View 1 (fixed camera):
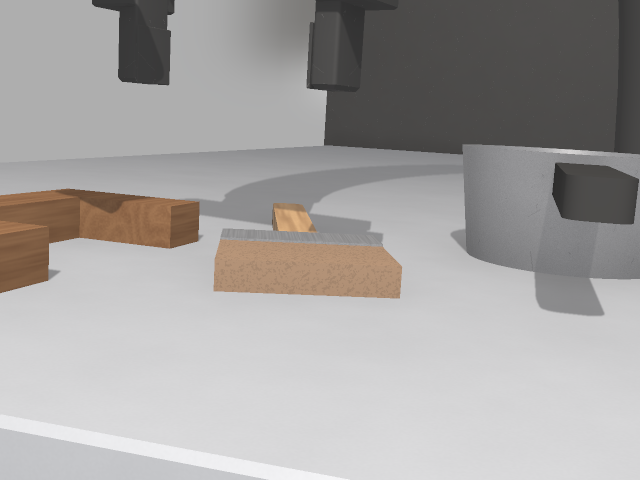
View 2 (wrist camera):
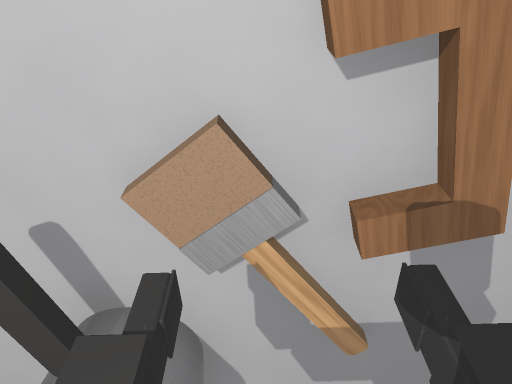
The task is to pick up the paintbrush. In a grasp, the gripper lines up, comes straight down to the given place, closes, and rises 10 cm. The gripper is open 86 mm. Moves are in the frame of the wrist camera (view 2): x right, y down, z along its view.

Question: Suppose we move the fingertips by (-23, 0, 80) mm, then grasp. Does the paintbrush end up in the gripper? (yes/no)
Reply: yes

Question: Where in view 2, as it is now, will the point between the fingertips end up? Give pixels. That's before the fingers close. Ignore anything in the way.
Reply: (239, 252)

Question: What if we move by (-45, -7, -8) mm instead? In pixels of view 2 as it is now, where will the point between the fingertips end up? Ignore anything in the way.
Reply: (169, 271)

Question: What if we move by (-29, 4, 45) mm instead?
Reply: (224, 270)

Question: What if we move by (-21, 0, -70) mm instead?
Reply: (217, 368)

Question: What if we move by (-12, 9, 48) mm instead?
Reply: (256, 279)

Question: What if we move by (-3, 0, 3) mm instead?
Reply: (279, 282)

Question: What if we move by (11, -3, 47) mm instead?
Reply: (302, 255)
